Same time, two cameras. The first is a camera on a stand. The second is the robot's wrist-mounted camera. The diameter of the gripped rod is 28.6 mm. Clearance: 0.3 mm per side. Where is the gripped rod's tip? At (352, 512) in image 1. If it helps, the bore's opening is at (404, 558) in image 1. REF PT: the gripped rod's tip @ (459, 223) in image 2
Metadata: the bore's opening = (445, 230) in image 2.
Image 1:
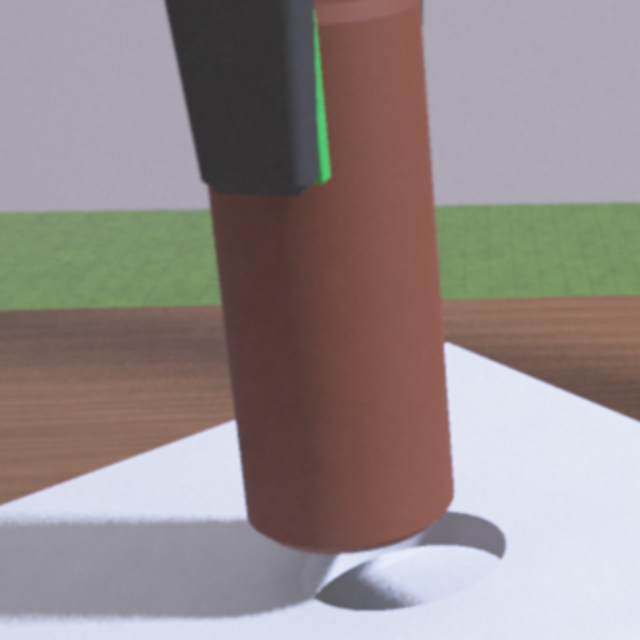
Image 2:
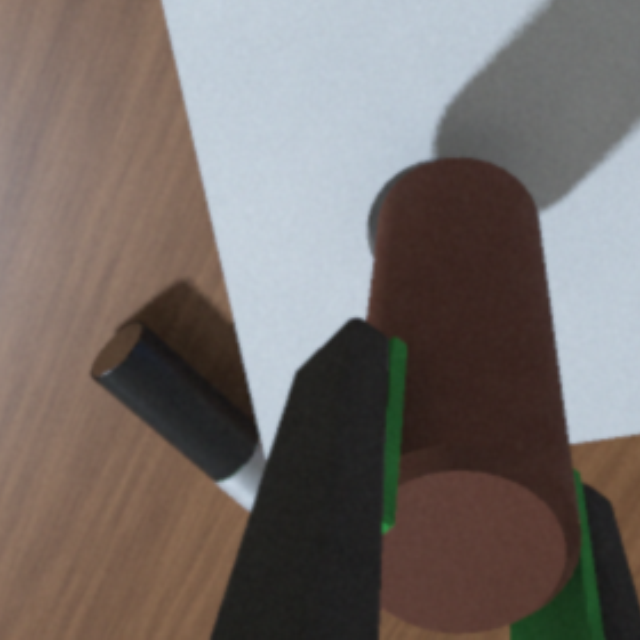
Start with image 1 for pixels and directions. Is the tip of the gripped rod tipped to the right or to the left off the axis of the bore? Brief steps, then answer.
Tip at (352, 512)
30 mm back along its center line: (334, 313)
If it were straight, that would be at (315, 314)
The difference has a component of 18.9 px to the right
At about 7.65 px/mm, that's 18.9 / 7.65 = 2.5 mm
Its back end leans asin(2.5 / 30) = 5° that way, so its tip points to the left
So: left
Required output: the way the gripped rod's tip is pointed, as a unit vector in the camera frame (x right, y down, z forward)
[0.00, 0.93, 0.37]
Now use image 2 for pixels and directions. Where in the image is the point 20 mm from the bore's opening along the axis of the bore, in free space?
(449, 284)
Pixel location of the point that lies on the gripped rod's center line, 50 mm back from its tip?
(459, 415)
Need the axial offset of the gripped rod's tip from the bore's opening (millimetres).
8.5 mm
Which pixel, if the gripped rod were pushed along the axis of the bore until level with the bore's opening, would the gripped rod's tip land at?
(456, 202)
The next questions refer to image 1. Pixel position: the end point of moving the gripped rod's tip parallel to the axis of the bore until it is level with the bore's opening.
(362, 565)
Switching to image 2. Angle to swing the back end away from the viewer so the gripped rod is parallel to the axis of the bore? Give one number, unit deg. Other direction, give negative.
-4
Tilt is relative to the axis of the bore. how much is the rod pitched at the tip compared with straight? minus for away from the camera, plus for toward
+4°
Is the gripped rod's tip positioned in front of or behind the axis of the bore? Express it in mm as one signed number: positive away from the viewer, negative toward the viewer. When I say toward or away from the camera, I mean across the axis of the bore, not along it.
-5.3
